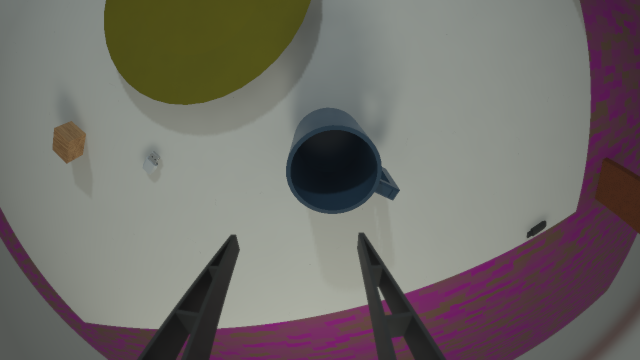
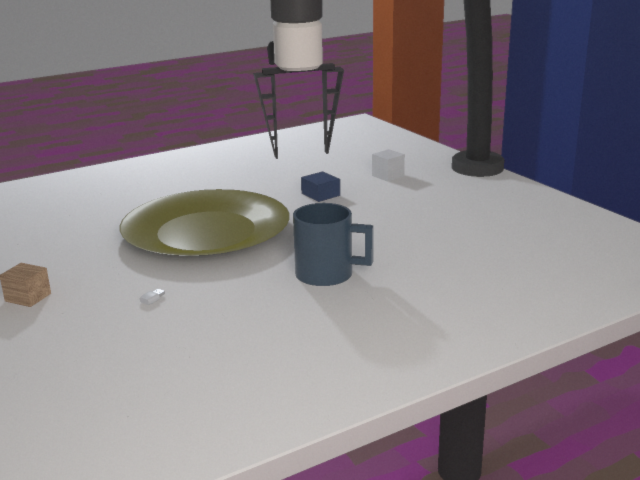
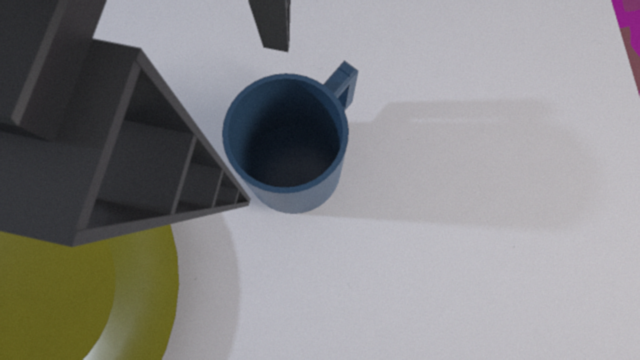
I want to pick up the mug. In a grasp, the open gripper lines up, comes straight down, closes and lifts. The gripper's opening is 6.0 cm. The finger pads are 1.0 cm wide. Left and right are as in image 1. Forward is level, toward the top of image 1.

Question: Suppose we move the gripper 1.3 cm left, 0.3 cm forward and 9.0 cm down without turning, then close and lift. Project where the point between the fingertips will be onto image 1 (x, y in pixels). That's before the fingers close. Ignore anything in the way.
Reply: (287, 167)

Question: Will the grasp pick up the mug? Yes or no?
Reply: Yes
